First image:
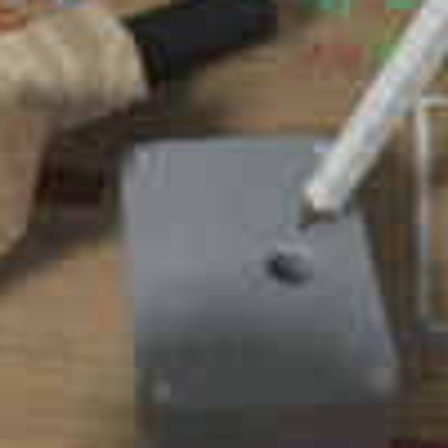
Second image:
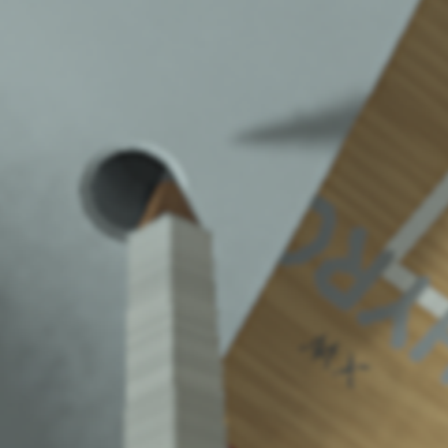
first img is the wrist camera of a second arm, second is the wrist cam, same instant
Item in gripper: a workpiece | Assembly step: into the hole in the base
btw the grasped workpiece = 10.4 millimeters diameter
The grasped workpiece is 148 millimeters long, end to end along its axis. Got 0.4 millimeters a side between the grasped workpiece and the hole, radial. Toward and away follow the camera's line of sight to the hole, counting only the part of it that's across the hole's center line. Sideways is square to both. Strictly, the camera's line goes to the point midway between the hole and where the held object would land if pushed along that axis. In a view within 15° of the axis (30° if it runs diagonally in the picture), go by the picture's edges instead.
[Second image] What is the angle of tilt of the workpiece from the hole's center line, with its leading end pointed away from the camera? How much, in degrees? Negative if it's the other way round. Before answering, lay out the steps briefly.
Leading end at (170, 173)
30 mm back along its center line: (174, 329)
If it were straight, that would be at (138, 251)
The difference has a component of 62.6 px away from the camera
At about 9.09 px/mm, that's 62.6 / 9.09 = 6.9 mm
Its back end leans asin(6.9 / 30) = 13° that way, so its leading end points toward the camera
Final answer: -13

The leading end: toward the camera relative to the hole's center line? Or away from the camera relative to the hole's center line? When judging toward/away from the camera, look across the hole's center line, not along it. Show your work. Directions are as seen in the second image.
The second image: leading end at (170, 173), hole at (133, 193)
The first image: leading end at (301, 229), hole at (292, 263)
Let g be the gap along the axis, d the offset away from the second image's camera, and s the offset to the right in the second image
s ≈ 3.2 mm
In the second image it looks -4.1 mm out along the axis: 0.31 g + 0.95 d - 0.03 s = -4.1
In the first image it looks 8.8 mm out along the axis: 0.67 g - 0.71 d + 0.21 s = 8.8
Solving: g = 5.7 mm, d = -6.1 mm
Final answer: toward

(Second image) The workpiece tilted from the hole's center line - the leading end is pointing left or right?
left

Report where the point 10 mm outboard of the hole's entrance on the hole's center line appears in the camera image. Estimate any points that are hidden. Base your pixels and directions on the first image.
(295, 236)

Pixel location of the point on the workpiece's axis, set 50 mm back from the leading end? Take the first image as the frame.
(379, 113)

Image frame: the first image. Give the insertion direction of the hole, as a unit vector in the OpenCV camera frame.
[0.01, 0.69, 0.72]

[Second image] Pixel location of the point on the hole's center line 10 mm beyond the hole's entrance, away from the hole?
(121, 216)

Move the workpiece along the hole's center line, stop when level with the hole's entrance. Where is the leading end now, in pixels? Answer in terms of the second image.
(175, 161)

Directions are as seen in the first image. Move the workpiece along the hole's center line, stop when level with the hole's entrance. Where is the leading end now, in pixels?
(299, 244)
